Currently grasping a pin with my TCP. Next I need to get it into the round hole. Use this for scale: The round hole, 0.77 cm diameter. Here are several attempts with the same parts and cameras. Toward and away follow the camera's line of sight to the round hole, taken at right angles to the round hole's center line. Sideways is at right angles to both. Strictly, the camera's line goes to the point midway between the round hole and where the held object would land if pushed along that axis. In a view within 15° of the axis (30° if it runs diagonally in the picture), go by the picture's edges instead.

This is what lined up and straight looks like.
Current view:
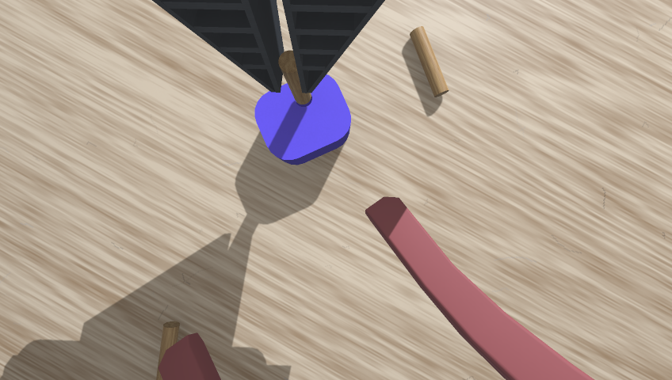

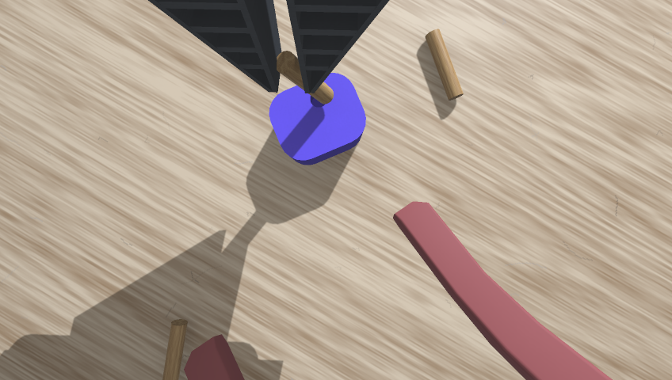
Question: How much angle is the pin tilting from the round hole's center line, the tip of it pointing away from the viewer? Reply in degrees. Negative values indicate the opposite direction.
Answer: -4
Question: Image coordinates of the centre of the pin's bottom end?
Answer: (325, 95)

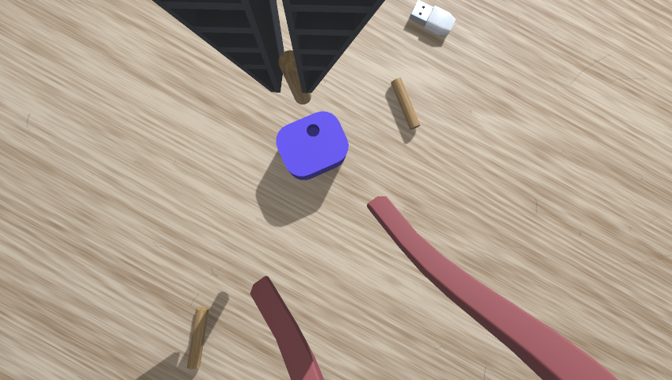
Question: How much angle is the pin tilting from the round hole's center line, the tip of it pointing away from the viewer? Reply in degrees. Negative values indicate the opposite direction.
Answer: 3
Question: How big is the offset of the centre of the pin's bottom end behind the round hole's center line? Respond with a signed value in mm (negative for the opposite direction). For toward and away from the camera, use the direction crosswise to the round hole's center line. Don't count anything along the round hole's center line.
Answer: 1.8
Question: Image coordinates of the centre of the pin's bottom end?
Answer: (302, 96)

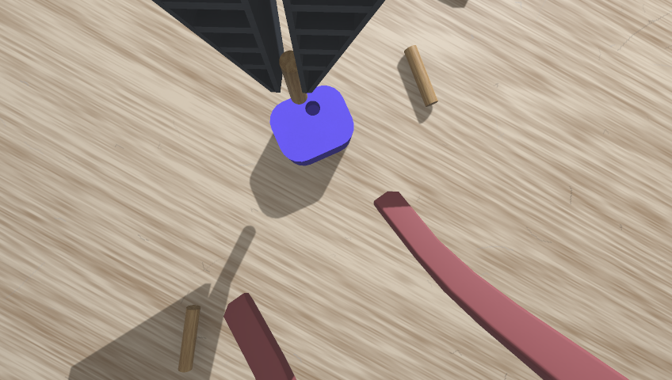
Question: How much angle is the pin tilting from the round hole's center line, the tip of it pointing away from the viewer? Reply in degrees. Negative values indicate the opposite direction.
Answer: 1
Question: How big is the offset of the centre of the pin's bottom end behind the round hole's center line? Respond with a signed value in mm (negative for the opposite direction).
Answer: -0.2
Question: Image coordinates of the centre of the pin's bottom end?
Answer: (298, 96)

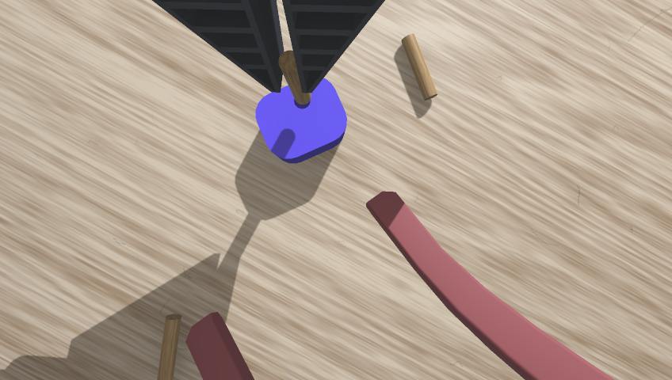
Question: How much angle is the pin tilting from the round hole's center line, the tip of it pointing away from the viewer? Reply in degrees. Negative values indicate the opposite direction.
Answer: -1
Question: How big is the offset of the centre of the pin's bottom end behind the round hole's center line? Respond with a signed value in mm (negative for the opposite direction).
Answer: -1.7
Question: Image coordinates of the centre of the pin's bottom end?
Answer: (302, 96)

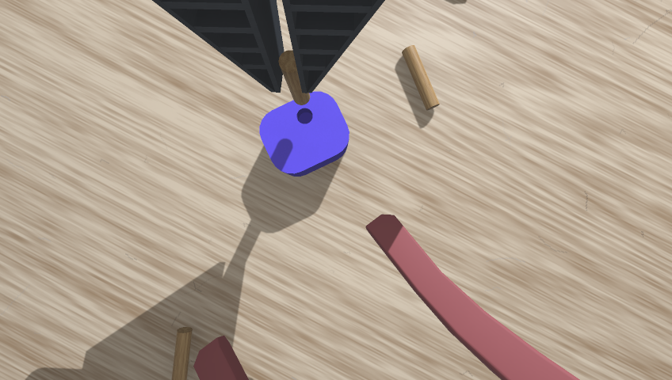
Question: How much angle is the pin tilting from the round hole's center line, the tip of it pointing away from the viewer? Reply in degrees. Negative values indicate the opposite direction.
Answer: 0
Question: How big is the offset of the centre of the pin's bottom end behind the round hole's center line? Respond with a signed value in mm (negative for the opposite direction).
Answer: 4.5
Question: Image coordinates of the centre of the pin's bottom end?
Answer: (301, 96)

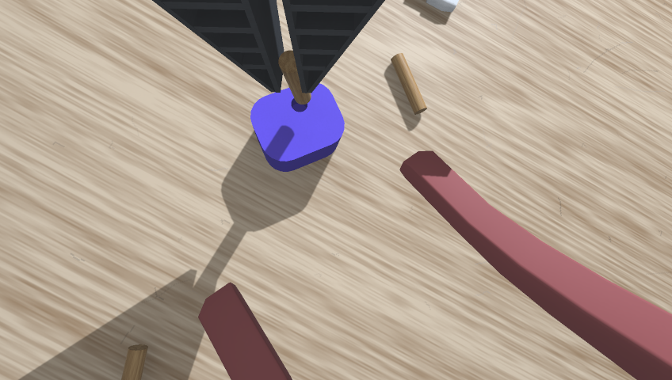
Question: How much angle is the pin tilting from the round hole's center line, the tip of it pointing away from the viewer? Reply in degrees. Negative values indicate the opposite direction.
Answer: 9
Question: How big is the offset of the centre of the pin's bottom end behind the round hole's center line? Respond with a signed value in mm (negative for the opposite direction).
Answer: -0.5
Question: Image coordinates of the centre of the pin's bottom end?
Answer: (302, 96)

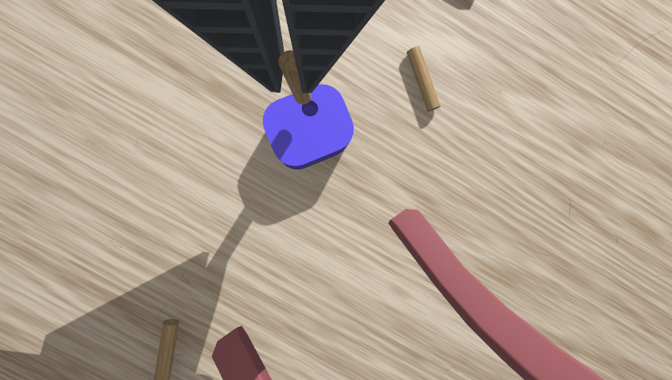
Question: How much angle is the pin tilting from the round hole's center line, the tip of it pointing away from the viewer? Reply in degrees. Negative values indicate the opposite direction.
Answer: -1
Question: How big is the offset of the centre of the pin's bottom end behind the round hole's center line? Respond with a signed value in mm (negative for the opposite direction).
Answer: 2.3
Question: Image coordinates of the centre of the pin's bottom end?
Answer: (302, 96)
